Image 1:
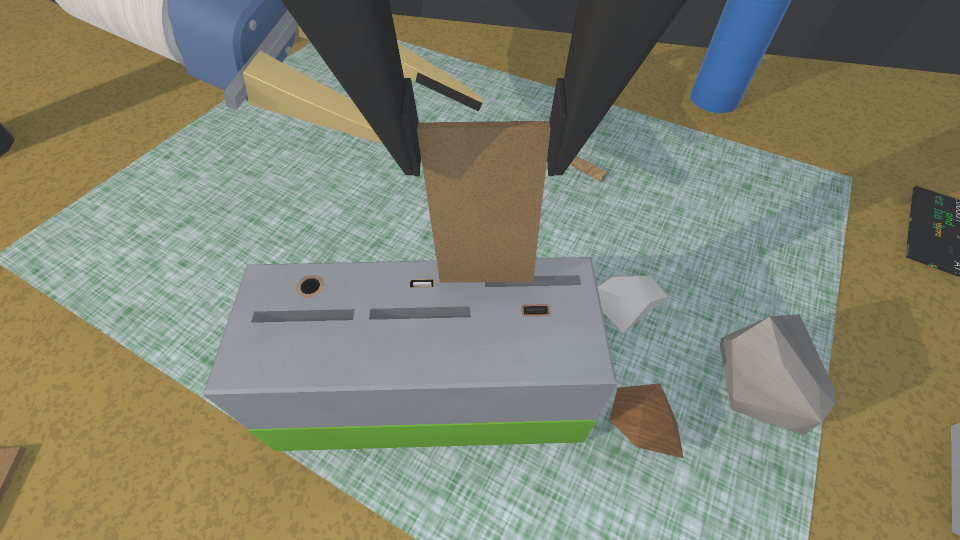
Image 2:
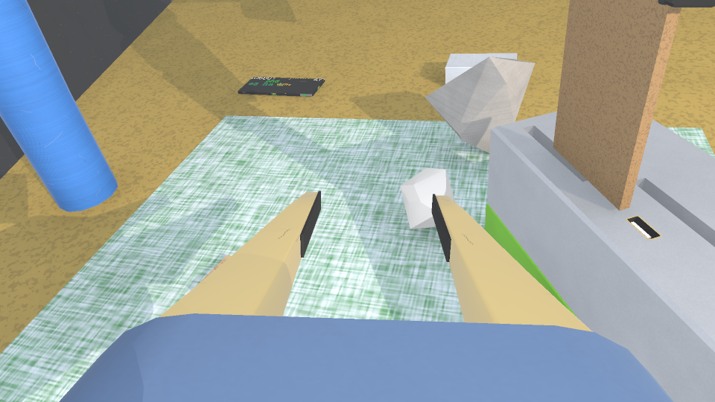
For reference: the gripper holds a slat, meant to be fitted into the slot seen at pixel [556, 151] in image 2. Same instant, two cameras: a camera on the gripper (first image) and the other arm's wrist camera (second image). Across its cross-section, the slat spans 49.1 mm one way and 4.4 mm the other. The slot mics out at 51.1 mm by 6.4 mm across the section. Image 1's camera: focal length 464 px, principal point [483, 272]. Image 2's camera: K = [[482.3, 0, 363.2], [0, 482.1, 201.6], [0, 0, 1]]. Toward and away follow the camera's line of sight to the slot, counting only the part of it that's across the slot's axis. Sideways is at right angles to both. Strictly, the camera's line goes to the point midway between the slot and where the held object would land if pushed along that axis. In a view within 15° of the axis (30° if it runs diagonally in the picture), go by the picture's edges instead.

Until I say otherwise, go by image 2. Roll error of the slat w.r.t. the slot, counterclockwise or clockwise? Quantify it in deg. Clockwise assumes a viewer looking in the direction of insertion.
clockwise, 2°
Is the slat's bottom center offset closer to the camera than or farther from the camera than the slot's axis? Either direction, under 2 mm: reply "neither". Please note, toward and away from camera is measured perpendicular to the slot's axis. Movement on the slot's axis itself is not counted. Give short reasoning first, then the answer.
Image 2: bottom at [587, 175], slot at [556, 151]
Image 1: bottom at [486, 279], slot at [532, 281]
Let g be the gap along the axis, d the offset away from image 2's camera, and s the offset to the right in image 2
s ≈ 14.9 mm
In image 2 it looks -9.1 mm out along the axis: 0.84 g + 0.54 d - 0.02 s = -9.1
In image 1 it looks -24.2 mm across the axis (right is positive): 0.9 d - 0.44 s = -24.2
Solving: g = 2.1 mm, d = -19.6 mm
So: closer
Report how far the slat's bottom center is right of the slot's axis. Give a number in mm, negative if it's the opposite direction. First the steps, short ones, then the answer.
Bottom at [587, 175], slot at [556, 151]
Gap along the axis ≈ 2.2 mm
Pushed straight in, it lands at [586, 179]
Its miss has a component of 35.2 px right
Scale that way ≈ 2.36 px/mm
Offset = 35.2 / 2.36 = 14.9 mm
So: 14.9
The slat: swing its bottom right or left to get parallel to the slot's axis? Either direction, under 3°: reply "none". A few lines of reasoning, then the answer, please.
Bottom at [587, 175]
50 mm back along its center line: [606, 68]
If it were straight, that would be at [610, 66]
The difference has a component of 3.2 px left
At about 2.98 px/mm, that's 3.2 / 2.98 = 1.1 mm
Its upper end leans asin(1.1 / 50) = 1° that way, so its bottom points right
So: none
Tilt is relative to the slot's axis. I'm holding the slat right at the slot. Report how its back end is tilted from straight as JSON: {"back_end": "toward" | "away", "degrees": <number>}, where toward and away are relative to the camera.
{"back_end": "toward", "degrees": 2}
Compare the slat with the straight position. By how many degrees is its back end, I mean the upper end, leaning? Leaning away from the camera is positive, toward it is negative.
-2°
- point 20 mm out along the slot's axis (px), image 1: [536, 258]
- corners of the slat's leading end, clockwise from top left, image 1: [440, 276], [532, 275], [533, 282], [439, 282]
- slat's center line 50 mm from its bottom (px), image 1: [485, 211]
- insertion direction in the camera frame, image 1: [0.00, 0.59, 0.81]
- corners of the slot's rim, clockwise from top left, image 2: [522, 128], [533, 125], [595, 178], [582, 181]
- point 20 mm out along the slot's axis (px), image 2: [561, 113]
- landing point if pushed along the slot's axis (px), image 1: [486, 281]
